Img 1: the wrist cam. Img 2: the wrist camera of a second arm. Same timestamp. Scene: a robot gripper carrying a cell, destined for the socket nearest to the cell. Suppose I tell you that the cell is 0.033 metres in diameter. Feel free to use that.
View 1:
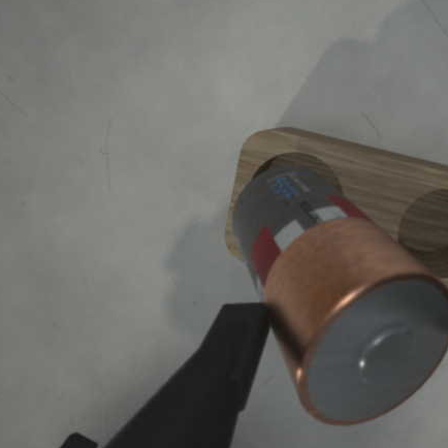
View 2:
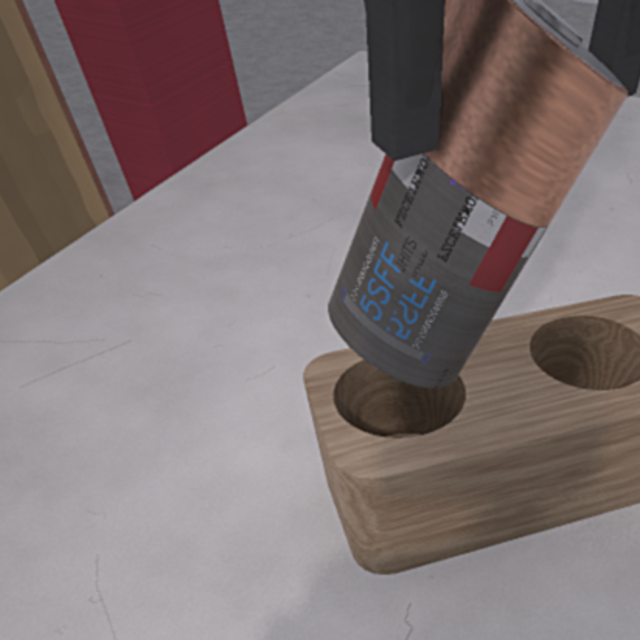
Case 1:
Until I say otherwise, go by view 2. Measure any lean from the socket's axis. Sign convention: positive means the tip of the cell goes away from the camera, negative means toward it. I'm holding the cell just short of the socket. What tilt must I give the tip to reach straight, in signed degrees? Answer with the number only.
3
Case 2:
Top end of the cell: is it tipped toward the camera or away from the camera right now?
away
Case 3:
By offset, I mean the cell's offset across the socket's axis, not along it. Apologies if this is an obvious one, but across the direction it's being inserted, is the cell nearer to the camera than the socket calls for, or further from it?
nearer
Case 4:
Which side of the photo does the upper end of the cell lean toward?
The right.
